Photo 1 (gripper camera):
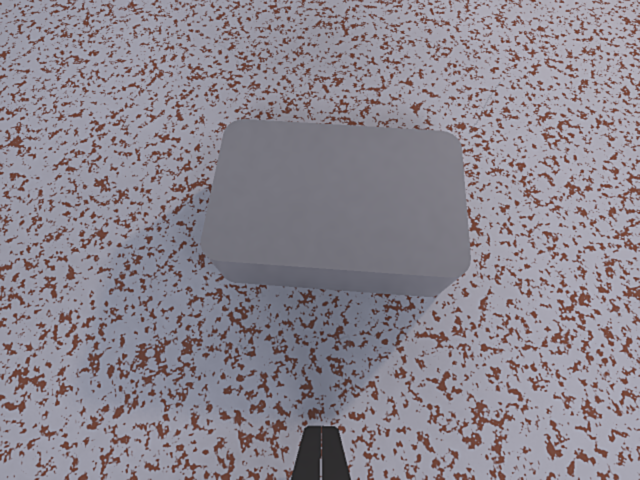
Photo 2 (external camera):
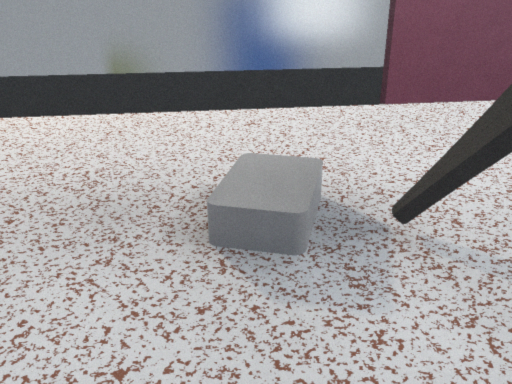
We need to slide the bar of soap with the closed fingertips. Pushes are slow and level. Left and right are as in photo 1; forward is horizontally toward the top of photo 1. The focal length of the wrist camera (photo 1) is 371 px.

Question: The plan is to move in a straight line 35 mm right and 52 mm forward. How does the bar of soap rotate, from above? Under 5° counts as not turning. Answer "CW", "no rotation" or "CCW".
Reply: CCW

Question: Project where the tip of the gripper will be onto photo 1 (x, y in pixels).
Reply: (426, 258)

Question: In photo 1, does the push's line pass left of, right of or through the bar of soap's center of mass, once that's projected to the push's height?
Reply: Right of it

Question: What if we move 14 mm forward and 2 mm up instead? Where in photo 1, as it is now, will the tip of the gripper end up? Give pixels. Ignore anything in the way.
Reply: (321, 381)

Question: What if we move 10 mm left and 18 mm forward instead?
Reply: (285, 366)

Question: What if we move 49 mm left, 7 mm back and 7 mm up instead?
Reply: (128, 467)
